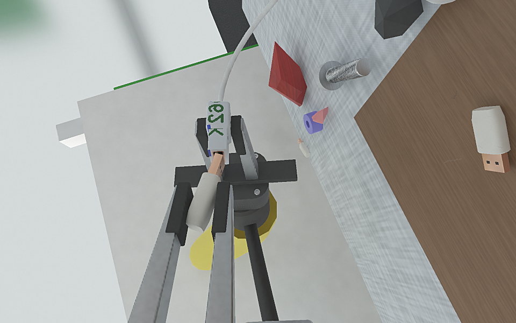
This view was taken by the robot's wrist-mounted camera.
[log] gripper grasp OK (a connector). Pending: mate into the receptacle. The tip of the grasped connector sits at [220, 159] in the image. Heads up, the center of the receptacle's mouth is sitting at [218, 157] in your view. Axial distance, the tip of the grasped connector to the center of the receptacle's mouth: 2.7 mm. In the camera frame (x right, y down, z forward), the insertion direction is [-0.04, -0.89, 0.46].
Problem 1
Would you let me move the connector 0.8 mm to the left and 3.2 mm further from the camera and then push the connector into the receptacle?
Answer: Not yet. Swing the connector's rear end 17° to the right and 2° nearer to the camera, pivoting on its tip. Then make that move, and slide it straight in.

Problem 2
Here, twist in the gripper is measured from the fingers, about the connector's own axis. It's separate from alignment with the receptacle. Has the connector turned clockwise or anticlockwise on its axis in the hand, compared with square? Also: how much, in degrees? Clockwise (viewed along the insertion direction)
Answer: Clockwise, 2°

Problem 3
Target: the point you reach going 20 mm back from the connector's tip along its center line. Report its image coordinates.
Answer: [207, 193]

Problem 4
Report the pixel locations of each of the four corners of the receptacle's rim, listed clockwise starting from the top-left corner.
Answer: [213, 151], [222, 151], [224, 162], [215, 162]

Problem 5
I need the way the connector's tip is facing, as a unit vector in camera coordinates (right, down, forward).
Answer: [0.26, -0.86, 0.44]

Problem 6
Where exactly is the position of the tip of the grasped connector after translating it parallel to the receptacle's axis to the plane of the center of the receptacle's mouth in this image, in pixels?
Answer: [220, 154]

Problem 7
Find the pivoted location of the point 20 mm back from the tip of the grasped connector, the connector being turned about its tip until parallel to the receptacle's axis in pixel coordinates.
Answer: [219, 194]
